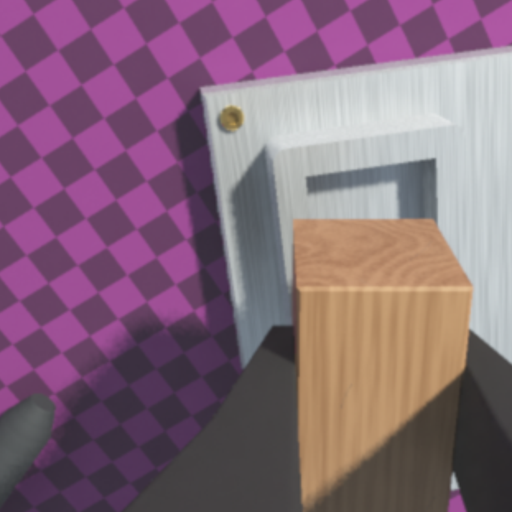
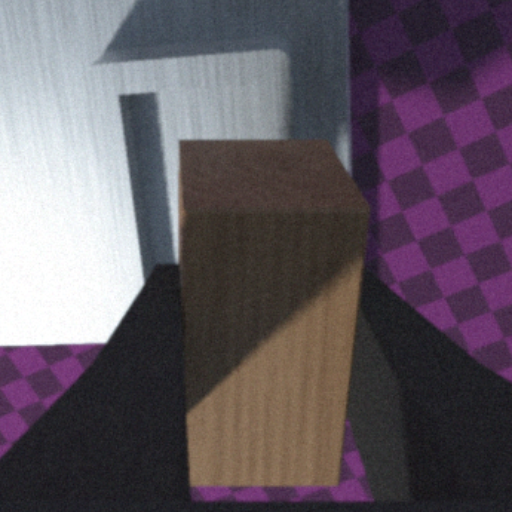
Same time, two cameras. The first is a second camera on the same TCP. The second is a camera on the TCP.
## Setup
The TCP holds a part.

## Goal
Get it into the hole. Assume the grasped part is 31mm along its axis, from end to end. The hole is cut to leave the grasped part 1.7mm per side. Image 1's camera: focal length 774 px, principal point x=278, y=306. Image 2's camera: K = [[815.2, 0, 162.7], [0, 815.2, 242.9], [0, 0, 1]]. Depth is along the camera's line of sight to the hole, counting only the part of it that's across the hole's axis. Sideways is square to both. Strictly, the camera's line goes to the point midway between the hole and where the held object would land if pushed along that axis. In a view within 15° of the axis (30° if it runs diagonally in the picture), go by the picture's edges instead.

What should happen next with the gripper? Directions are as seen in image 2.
Tilt the part's back end 7° left, pivoting on its leading end. Twist it 6° counterclockwise, as seen from its back end. Move the part 10.7 mm left and 2.0 mm away from the camera. Then push it straight in.
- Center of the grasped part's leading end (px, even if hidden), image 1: x=357, y=335
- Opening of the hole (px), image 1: x=378, y=276
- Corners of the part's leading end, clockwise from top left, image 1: x=295, y=220, x=429, y=220, x=411, y=436, x=293, y=436
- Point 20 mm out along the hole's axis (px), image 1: x=404, y=313
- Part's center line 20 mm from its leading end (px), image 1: x=368, y=391
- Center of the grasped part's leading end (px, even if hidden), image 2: x=246, y=263
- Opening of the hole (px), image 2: x=198, y=205
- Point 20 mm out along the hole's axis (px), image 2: x=188, y=246
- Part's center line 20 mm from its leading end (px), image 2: x=259, y=321
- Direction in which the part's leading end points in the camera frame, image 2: [0.00, -0.41, 0.91]
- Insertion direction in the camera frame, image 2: [0.13, -0.42, 0.90]
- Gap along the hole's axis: 27.1 mm
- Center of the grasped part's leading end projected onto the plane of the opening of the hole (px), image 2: x=252, y=204
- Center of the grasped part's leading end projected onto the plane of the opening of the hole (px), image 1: x=328, y=281
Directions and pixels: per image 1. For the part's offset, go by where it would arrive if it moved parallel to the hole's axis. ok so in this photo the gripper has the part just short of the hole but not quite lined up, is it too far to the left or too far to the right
too far to the left
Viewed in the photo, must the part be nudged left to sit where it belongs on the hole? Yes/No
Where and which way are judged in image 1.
No
